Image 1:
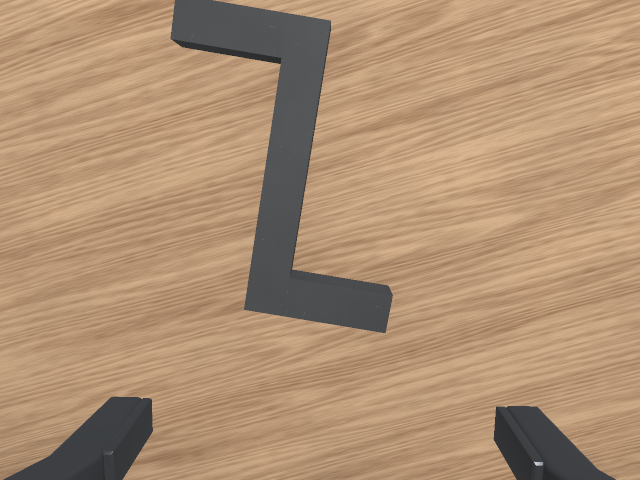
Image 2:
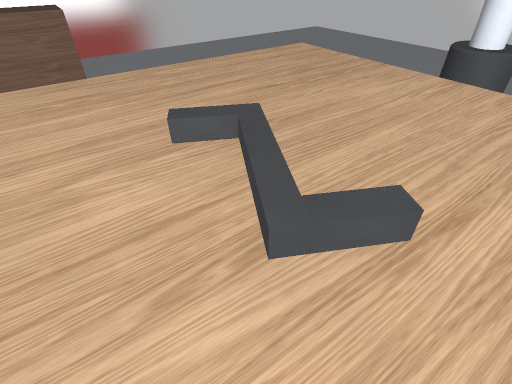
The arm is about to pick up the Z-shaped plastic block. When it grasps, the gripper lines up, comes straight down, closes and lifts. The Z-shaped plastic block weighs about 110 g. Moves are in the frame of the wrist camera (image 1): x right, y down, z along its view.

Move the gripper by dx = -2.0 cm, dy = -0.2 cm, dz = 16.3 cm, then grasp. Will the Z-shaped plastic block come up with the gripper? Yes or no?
No

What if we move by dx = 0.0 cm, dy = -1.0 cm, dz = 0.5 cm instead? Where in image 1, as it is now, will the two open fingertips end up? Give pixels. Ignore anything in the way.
[158, 373] and [488, 380]

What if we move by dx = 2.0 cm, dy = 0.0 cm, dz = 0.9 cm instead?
[234, 404] and [555, 411]

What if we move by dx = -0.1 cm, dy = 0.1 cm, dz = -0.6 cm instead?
[142, 427] and [500, 436]

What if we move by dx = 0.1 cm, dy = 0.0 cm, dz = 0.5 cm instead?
[163, 408] and [493, 416]

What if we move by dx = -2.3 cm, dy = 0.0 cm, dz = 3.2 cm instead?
[113, 382] and [390, 388]
